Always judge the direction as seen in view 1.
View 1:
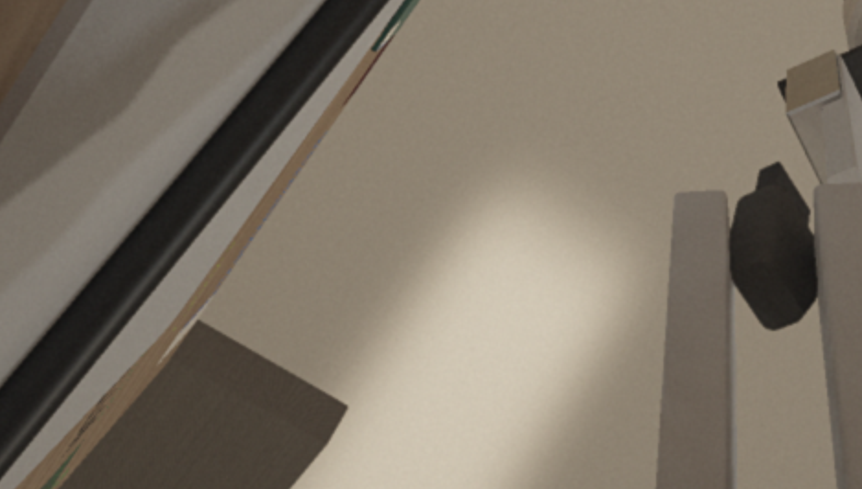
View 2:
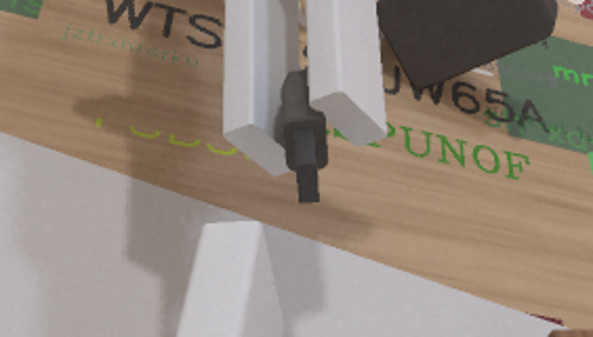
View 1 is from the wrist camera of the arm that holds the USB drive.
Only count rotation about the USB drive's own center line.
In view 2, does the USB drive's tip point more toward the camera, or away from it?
toward
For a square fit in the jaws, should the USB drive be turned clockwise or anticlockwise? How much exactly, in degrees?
27° clockwise
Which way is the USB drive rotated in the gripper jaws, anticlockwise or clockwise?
anticlockwise
